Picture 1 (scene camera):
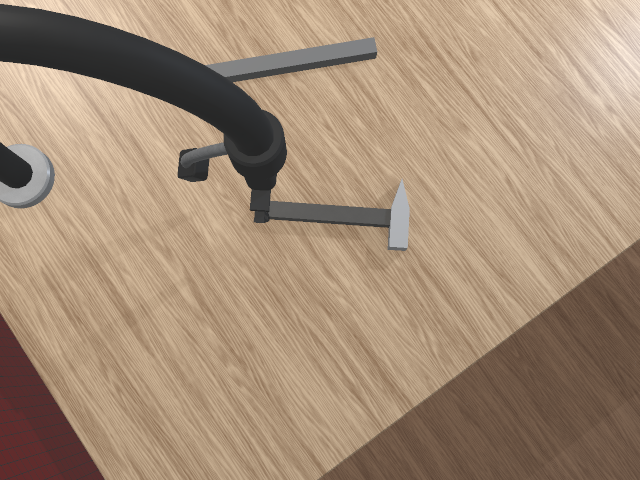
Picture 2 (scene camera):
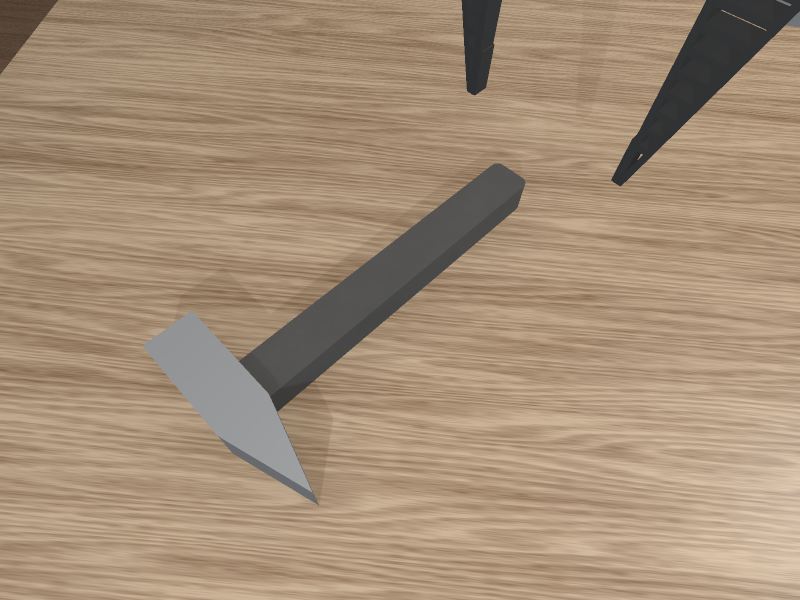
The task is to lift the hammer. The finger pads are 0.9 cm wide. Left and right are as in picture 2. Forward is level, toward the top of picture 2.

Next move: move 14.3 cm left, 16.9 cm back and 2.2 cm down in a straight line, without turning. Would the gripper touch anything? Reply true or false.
false
